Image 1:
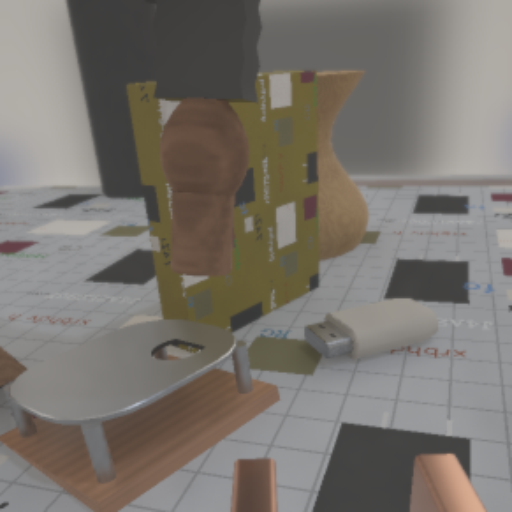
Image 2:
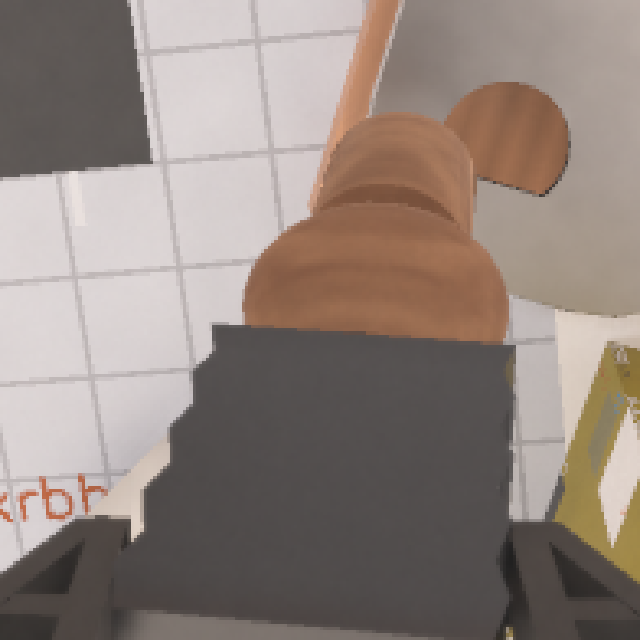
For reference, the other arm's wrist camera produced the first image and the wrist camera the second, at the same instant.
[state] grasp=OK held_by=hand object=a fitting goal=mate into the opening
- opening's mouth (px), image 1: [178, 348]
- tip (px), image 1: [201, 270]
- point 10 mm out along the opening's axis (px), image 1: [172, 317]
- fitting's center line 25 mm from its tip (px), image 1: [203, 173]
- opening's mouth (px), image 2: [504, 147]
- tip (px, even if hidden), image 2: [401, 179]
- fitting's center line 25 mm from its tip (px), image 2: [380, 282]
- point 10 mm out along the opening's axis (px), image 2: [514, 165]
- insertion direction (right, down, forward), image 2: [0.00, -0.30, 0.95]
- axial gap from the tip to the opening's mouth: 25 mm
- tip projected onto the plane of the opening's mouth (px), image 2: [391, 131]
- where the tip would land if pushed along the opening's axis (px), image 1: [216, 354]

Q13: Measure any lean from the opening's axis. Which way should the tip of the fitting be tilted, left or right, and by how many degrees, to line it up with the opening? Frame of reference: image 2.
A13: Left, 7 degrees

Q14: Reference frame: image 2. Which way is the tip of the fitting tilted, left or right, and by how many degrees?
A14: Right, 7 degrees

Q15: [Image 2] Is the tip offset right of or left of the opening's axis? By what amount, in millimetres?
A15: 14 mm left

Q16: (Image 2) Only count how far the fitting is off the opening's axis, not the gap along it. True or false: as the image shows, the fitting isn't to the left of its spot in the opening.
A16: False

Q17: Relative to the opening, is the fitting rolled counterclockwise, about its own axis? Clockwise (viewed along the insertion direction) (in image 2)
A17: yes

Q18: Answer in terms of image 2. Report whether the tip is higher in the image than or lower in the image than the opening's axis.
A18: higher

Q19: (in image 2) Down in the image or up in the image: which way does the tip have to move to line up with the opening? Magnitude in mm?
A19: 2 mm down

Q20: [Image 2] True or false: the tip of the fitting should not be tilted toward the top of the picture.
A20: True

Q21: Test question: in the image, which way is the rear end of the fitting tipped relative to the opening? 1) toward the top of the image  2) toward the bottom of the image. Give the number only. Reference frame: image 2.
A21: 2

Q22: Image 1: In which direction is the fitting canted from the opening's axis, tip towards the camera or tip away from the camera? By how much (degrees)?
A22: 3° towards
